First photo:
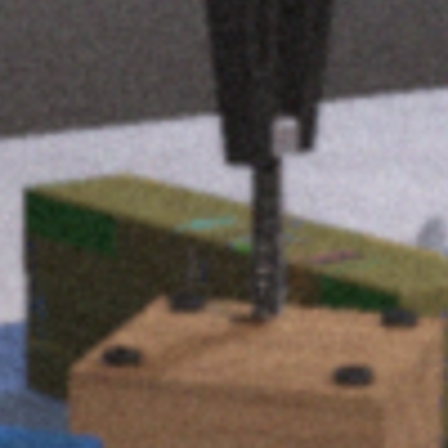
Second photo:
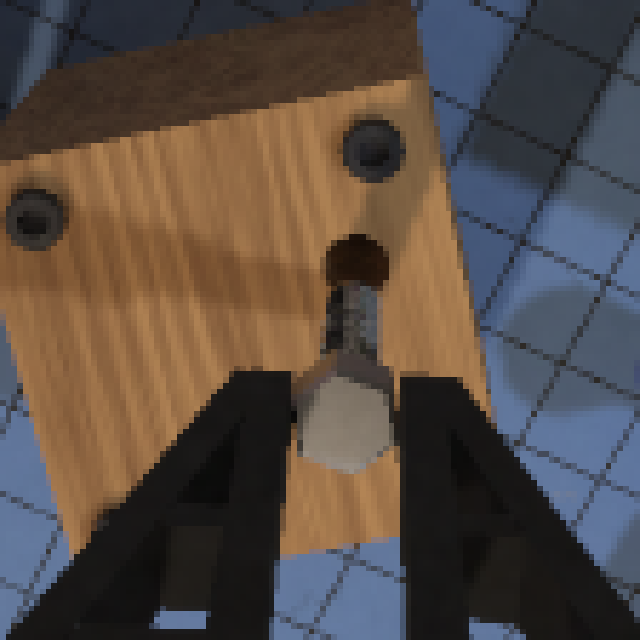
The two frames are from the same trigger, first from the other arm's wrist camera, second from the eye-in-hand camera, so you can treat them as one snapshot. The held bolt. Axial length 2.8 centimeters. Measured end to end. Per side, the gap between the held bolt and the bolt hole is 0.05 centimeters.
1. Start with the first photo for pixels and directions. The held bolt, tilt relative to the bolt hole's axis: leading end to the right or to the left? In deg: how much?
1.0 degrees right

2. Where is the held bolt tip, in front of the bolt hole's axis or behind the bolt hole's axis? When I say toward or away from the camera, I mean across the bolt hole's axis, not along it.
In front

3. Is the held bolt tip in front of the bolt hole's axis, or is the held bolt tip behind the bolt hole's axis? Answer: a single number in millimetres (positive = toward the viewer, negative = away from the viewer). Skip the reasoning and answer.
+1.7
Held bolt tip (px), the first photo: (267, 314)
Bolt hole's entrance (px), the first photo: (248, 320)
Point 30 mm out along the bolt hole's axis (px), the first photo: (250, 112)
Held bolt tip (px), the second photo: (353, 306)
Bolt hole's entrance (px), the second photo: (356, 266)
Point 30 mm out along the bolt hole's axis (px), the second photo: (353, 390)
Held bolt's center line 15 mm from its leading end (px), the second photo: (349, 364)
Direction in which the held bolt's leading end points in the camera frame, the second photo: [0.04, -0.27, 0.96]
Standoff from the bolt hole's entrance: 1.4 mm
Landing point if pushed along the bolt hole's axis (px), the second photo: (353, 301)
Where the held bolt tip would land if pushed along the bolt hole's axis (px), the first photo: (267, 323)
